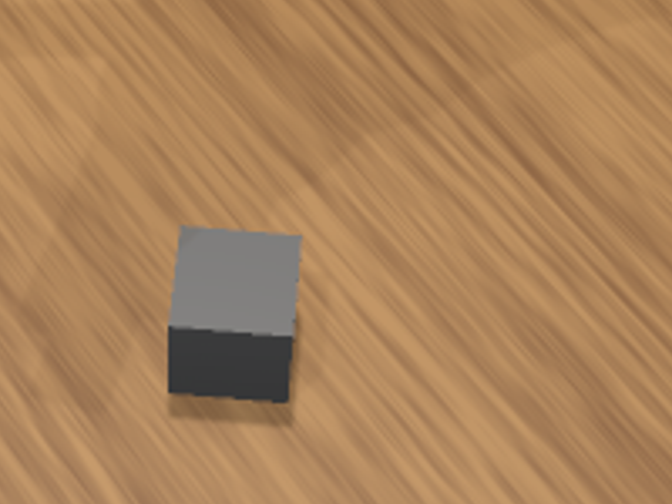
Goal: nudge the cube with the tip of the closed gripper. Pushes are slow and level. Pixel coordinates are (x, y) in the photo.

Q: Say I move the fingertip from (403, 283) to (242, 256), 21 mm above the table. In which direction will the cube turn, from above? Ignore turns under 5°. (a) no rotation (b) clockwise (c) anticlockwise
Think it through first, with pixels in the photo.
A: In the photo, it goes mostly left.
The center of mass is at (234, 315). Projected to the push's height, it's at (234, 306).
The push's line passes above the center of mass.
Pushing left, above the center of mass, turns it counterclockwise.
Answer: c
